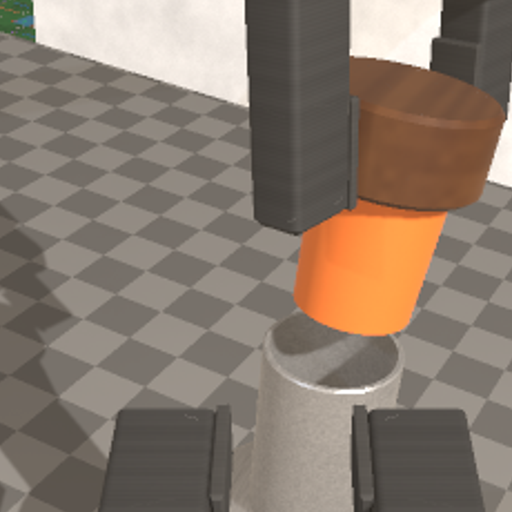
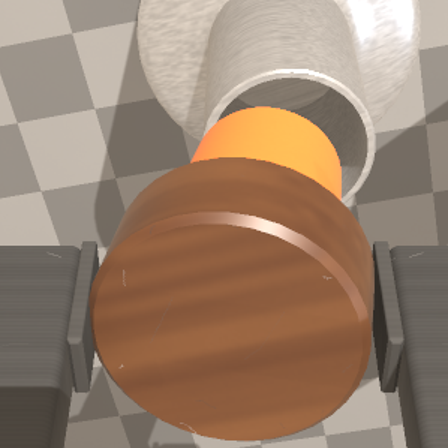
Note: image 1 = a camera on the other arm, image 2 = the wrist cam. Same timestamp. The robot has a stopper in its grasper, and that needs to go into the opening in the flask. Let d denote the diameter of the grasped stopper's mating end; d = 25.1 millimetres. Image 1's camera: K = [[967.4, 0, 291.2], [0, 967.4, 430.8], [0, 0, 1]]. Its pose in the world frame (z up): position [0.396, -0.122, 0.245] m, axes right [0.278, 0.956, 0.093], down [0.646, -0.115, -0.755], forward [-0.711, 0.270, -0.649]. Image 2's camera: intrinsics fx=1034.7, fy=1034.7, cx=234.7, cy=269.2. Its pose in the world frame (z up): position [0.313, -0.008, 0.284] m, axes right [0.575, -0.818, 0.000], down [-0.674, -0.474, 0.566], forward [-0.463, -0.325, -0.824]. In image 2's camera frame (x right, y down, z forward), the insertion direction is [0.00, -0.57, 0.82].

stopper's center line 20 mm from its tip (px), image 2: (249, 244)
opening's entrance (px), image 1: (334, 347)
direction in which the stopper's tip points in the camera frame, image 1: [-0.19, 0.81, 0.55]
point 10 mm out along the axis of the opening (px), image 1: (340, 304)
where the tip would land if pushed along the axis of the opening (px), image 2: (265, 149)
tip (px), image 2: (267, 175)

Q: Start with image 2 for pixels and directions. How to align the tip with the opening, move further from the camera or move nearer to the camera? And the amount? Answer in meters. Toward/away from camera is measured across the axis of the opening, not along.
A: further, 0.0005 m

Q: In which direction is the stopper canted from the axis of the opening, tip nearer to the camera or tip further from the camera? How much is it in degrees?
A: further, 1.1 deg
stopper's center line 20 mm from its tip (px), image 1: (376, 207)

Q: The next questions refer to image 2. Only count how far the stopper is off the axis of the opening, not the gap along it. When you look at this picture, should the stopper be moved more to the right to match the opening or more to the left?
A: right

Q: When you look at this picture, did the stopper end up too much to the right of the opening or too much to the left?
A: left
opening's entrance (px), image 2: (288, 150)
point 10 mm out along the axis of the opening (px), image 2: (291, 181)
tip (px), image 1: (351, 304)
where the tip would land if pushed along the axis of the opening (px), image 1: (346, 340)

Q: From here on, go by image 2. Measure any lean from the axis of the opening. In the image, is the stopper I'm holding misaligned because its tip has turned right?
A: Yes

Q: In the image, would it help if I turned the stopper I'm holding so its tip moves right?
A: No
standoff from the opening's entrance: 0.0084 m

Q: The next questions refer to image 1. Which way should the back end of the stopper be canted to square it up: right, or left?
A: It should be canted left.
